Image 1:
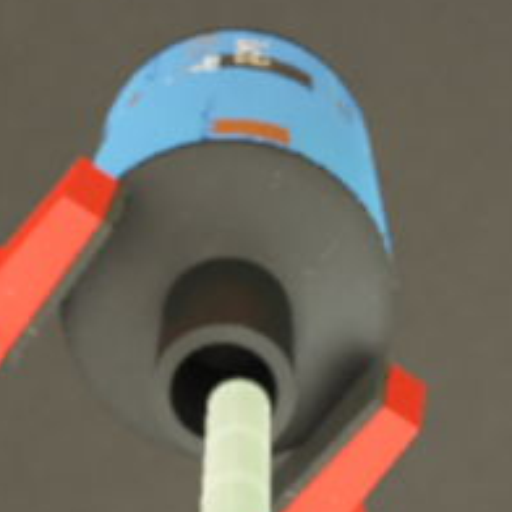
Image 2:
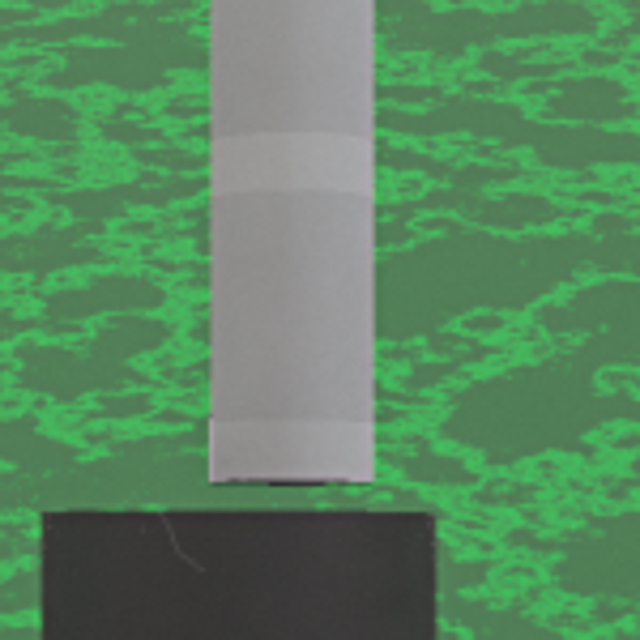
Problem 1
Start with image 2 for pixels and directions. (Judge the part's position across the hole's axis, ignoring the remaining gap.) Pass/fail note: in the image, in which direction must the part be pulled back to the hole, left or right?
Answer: Left

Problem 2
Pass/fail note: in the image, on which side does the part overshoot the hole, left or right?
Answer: Right

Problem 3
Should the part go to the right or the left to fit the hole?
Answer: It should go to the left.
